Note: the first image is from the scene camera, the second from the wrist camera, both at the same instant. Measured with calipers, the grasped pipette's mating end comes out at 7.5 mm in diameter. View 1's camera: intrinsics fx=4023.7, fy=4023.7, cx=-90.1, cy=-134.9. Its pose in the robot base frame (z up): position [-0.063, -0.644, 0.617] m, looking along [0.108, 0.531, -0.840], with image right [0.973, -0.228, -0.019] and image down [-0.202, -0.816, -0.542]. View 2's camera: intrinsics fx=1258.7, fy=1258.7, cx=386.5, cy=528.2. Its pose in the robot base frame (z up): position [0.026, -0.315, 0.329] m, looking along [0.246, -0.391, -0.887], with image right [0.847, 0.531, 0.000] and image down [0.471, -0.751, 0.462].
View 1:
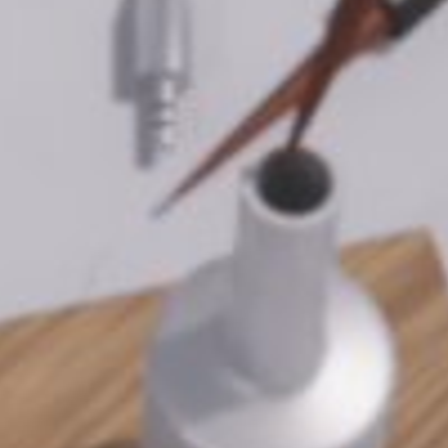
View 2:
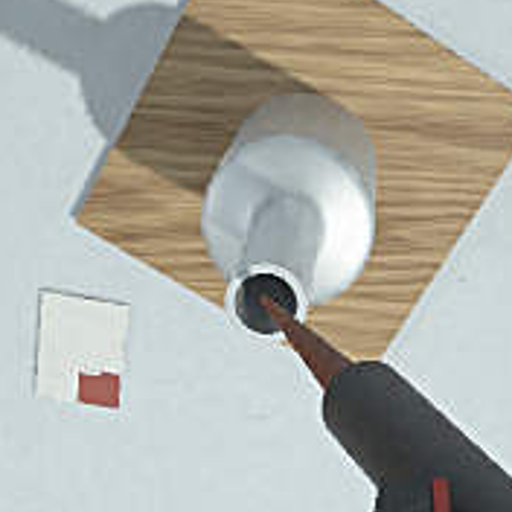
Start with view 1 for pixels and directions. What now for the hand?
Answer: Tilt the grasped pipette's rear end 12° left and 17° closer to the camera, pivoting on its tip. Shift the grasped pipette 0.002 m right. Then push it straight in.

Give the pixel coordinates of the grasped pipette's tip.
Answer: (284, 160)

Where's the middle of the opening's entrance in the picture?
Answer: (293, 181)

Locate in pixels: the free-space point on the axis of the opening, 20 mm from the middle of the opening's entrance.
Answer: (301, 112)

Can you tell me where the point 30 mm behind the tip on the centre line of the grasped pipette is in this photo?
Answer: (348, 15)

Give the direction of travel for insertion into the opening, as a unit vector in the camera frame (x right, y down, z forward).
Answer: [0.02, 0.54, 0.84]

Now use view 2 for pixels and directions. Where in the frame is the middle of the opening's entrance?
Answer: (265, 304)

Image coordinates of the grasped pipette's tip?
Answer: (264, 299)

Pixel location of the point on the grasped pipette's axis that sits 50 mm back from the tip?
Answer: (357, 395)

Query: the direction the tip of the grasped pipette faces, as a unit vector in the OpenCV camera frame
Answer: [-0.35, -0.44, 0.83]

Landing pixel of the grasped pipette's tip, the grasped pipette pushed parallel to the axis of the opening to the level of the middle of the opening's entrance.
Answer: (265, 293)

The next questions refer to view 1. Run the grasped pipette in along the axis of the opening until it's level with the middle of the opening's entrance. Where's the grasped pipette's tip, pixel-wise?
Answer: (283, 172)

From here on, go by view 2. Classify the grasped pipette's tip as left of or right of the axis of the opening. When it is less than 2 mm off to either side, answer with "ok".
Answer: ok

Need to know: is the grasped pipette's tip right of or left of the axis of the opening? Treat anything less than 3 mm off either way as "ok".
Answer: ok
